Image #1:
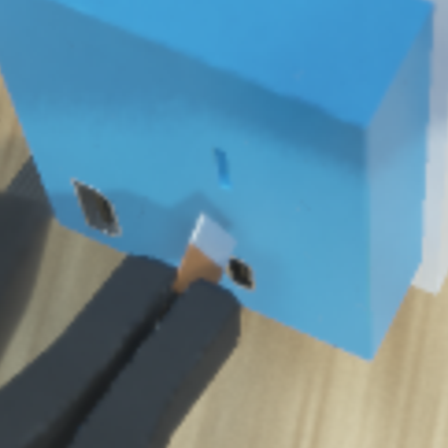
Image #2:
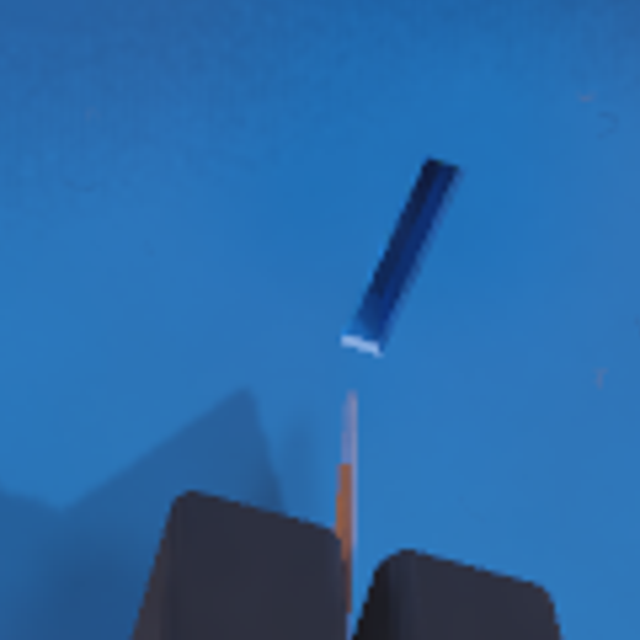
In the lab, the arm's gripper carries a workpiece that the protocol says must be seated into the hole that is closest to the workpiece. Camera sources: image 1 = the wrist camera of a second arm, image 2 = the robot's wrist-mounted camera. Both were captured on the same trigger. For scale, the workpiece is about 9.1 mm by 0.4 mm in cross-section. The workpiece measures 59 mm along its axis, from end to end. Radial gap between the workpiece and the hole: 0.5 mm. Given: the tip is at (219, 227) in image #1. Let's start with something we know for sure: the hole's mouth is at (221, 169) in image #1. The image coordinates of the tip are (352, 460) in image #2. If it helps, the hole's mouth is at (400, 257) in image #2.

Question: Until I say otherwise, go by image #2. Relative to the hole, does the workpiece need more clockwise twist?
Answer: Yes.
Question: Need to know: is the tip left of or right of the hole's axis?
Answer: Left
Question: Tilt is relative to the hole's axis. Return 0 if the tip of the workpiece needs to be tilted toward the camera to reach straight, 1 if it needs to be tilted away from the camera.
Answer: 1
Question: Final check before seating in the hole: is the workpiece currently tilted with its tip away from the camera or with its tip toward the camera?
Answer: It is tilted with its tip 9.6° toward the camera.
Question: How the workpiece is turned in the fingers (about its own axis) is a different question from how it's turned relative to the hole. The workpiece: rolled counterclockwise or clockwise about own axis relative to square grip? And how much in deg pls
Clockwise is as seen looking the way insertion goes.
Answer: Counterclockwise, 15.5°
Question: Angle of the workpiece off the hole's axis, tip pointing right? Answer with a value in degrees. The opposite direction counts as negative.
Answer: -1.6
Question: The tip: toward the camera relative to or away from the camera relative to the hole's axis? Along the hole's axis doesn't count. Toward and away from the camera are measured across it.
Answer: Away
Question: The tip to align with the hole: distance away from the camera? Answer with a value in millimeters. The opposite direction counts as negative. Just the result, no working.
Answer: -8
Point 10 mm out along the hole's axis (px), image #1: (182, 237)
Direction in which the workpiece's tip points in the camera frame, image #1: [0.36, -0.89, 0.27]
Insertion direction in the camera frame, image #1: [0.43, -0.81, 0.40]
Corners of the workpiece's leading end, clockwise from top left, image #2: (346, 390), (356, 391), (357, 527), (347, 526)
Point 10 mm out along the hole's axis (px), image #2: (384, 403)
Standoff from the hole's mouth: 4 mm
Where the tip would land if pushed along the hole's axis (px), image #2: (358, 405)
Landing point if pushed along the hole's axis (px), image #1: (234, 202)
